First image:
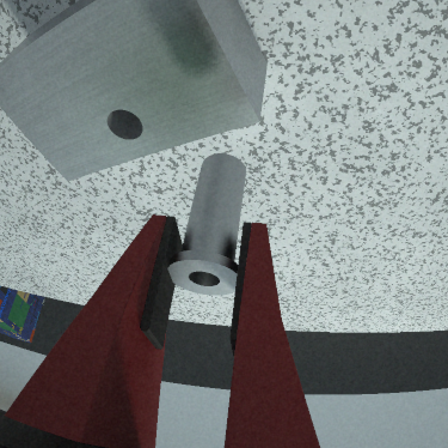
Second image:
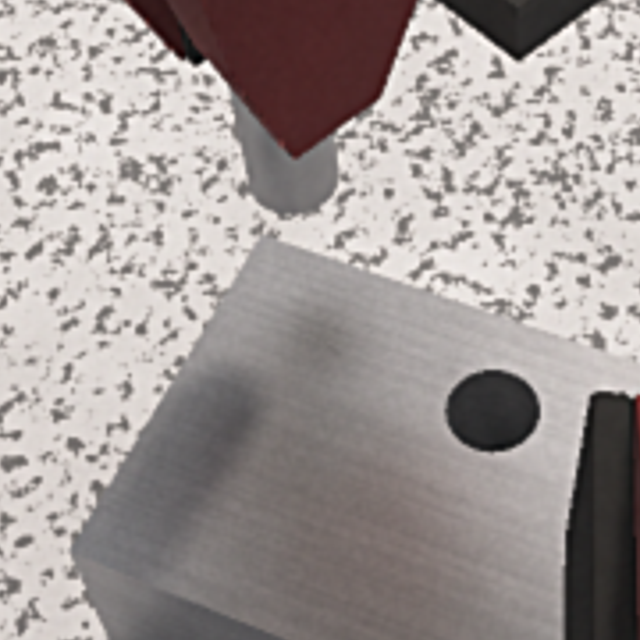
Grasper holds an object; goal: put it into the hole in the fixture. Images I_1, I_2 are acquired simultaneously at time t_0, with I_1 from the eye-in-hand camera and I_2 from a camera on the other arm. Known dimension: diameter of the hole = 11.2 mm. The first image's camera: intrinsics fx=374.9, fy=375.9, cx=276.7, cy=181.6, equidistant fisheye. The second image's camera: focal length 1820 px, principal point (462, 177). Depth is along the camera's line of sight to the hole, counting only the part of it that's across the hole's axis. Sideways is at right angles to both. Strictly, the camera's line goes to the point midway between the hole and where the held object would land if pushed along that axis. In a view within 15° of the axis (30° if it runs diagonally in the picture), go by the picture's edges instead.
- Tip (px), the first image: (223, 169)
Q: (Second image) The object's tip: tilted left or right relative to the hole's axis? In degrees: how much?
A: 0°
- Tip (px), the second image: (294, 178)
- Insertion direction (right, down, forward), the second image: [0.03, 0.61, 0.79]
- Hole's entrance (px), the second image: (492, 410)
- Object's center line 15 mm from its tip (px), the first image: (214, 220)
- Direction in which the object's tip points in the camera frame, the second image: [0.03, 0.61, 0.79]
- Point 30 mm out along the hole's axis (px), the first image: (86, 206)
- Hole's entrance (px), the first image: (124, 125)
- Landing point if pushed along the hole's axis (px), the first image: (232, 125)
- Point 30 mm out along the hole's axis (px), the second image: (487, 264)
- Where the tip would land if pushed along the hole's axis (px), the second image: (308, 260)
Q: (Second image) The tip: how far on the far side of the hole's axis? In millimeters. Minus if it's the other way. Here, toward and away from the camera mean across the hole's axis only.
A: +24.6
